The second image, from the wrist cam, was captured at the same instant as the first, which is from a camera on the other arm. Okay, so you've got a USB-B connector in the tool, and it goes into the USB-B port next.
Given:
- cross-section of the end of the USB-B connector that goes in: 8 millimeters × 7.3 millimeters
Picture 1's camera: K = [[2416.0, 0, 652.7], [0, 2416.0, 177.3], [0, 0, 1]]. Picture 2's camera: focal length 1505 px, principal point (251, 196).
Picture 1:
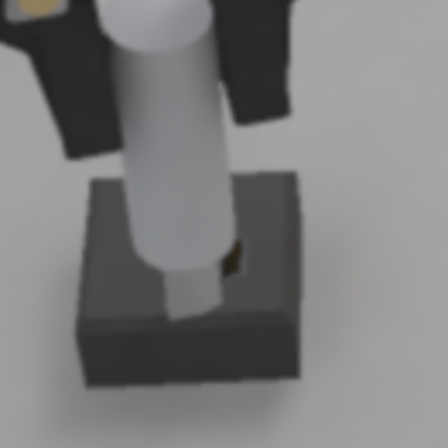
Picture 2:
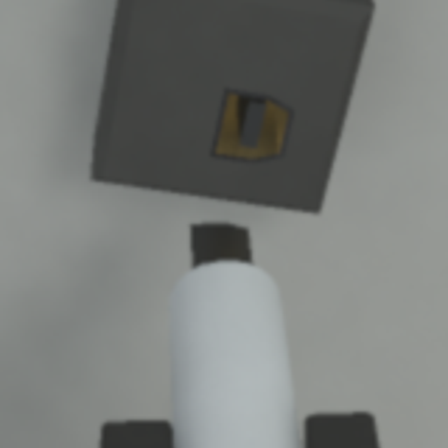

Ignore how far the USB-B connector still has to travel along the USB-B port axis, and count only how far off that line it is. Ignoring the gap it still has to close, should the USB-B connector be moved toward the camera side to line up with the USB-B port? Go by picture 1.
No
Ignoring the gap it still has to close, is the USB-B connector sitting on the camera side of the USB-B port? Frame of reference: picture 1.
Yes
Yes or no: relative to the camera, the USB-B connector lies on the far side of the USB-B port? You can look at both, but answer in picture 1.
No
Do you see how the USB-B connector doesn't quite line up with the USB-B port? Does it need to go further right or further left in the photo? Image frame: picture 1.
It needs to go further right.
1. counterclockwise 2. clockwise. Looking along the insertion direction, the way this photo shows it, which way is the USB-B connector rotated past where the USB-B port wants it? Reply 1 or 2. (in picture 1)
1
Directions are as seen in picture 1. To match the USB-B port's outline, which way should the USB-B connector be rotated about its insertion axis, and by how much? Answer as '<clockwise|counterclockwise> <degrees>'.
clockwise 13
